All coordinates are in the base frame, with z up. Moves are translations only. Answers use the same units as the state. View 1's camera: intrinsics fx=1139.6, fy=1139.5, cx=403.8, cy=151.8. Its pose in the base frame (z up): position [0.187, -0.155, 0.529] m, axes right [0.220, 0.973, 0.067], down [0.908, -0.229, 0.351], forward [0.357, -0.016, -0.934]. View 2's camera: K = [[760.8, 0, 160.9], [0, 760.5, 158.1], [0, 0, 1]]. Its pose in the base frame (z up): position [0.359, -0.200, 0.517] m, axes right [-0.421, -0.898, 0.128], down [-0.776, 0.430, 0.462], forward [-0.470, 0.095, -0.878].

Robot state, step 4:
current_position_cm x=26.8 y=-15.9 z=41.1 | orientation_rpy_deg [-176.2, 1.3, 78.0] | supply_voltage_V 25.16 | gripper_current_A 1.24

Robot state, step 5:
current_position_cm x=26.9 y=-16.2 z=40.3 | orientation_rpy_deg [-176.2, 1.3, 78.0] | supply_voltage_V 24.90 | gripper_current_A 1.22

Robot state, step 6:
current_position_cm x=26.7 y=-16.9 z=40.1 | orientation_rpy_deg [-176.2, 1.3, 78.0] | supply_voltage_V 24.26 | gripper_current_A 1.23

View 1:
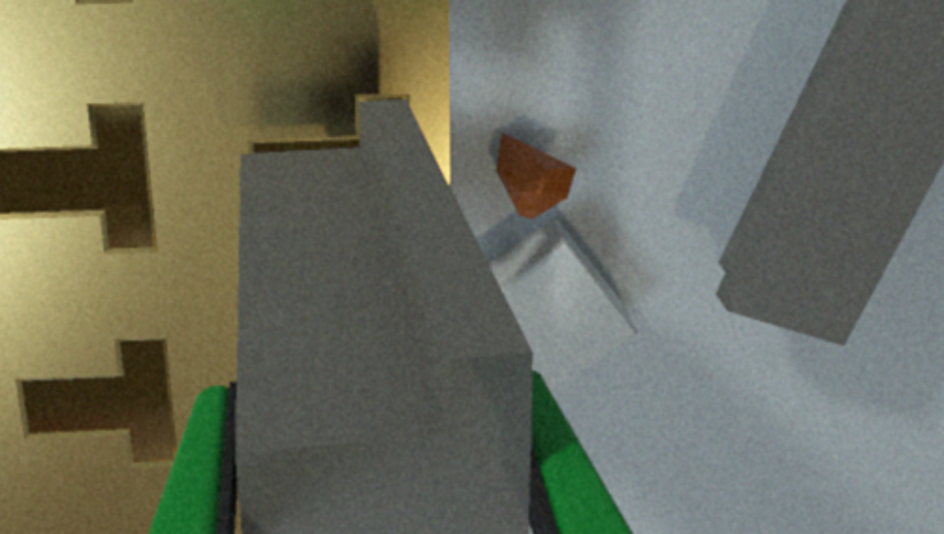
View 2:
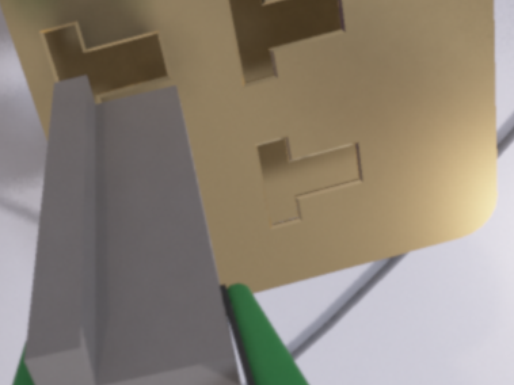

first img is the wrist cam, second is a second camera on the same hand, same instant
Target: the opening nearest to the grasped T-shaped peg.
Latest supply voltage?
24.26 V
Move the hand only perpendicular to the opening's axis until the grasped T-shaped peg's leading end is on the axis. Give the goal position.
x=27.4 y=-17.0 z=40.1
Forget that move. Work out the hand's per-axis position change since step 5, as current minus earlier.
x=-0.2 y=-0.7 z=-0.2
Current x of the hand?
26.7 cm
